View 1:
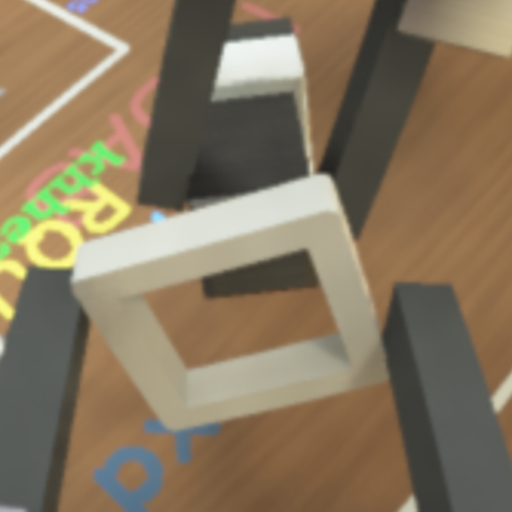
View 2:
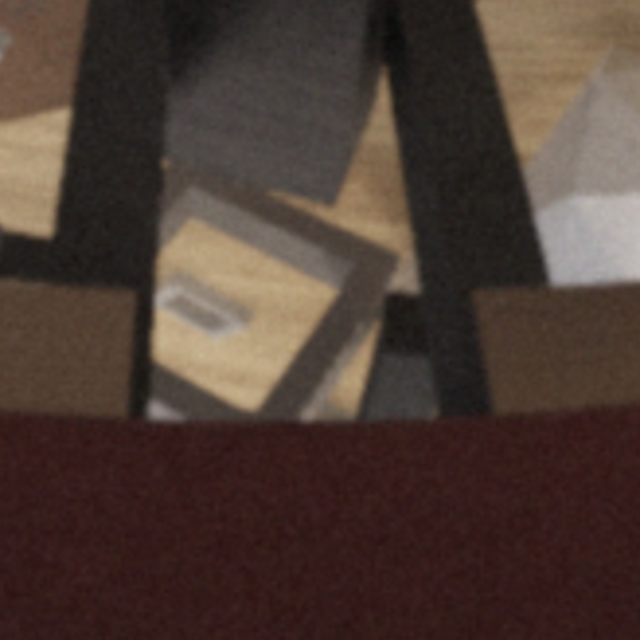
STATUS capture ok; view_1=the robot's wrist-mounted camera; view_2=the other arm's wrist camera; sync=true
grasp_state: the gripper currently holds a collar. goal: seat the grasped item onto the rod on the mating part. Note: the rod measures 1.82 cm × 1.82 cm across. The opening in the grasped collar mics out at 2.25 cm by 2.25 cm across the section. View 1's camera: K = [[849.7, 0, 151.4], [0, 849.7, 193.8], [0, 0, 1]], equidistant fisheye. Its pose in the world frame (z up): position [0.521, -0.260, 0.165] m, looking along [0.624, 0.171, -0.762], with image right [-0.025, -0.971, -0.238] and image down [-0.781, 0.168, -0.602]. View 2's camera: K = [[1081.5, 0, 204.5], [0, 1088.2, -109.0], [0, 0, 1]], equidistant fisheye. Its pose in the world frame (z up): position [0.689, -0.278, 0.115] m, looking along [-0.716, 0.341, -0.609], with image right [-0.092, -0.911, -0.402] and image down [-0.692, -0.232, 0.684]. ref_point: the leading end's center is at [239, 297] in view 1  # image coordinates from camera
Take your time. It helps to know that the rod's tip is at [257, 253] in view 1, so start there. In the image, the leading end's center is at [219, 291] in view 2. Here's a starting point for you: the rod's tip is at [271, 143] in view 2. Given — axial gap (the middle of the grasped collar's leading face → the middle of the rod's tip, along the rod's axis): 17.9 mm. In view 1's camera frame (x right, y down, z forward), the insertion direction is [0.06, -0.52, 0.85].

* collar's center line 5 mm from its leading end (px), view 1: [241, 327]
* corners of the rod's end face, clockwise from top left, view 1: [202, 218], [301, 207], [308, 286], [215, 296]
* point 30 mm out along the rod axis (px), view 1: [267, 399]
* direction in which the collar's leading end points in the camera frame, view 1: [0.03, -0.63, 0.77]
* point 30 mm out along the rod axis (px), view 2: [248, 327]
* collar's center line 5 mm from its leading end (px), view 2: [218, 315]
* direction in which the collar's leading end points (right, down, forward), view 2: [0.00, -0.82, -0.57]
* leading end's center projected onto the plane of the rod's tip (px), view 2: [230, 174]
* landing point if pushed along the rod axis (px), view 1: [236, 219]
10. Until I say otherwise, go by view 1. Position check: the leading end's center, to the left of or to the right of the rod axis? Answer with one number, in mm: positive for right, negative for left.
-3
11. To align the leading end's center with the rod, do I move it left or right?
right
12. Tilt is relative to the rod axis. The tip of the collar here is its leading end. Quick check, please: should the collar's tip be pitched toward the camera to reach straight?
No
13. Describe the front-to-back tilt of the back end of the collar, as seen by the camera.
Leaning away from the camera
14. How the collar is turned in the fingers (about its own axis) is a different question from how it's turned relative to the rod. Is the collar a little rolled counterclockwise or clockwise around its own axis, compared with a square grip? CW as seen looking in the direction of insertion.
counterclockwise
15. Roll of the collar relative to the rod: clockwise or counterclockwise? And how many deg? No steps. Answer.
counterclockwise, 12°
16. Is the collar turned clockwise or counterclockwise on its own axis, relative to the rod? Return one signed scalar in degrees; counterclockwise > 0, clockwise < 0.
+12
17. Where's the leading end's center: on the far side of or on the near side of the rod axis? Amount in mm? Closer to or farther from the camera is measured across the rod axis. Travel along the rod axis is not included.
near side, 6 mm
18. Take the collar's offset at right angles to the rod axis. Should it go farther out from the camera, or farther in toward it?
Farther out from the camera, 6 mm.
